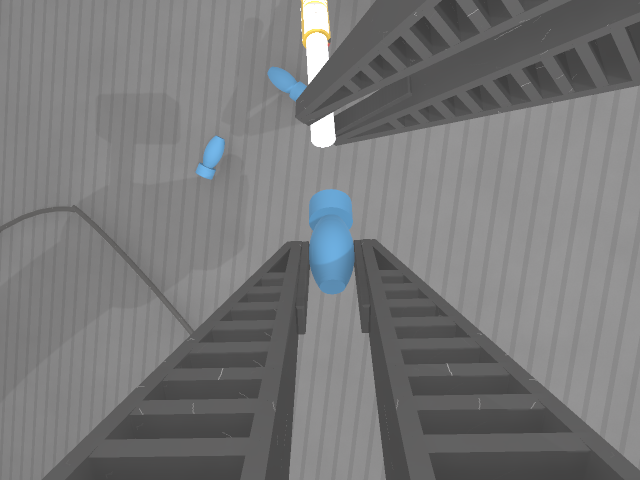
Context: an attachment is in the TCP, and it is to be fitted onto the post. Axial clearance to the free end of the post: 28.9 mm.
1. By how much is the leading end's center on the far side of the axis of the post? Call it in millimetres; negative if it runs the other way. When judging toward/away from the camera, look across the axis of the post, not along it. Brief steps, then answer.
Leading end at (330, 203), post at (323, 139)
Gap along the axis ≈ 28.9 mm
Pushed straight on, it lands at (325, 136)
Its miss has a component of 2.6 px toward the camera
Scale that way ≈ 1.83 px/mm
Offset = 2.6 / 1.83 = 1.4 mm
Final answer: -1.4

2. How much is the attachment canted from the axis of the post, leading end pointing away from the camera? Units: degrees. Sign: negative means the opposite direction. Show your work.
If it were straight, the attachment would be seen about 57° from end-on
It's seen about 46° from end-on
Its tail end leans 57 - 46 = 11° toward the camera, so its leading end points away from the camera
Final answer: 11
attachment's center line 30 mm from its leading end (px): (332, 277)
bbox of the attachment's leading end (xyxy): [309, 188, 351, 218]
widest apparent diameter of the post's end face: 24 px
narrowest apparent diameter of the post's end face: 16 px
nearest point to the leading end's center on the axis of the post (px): (328, 206)
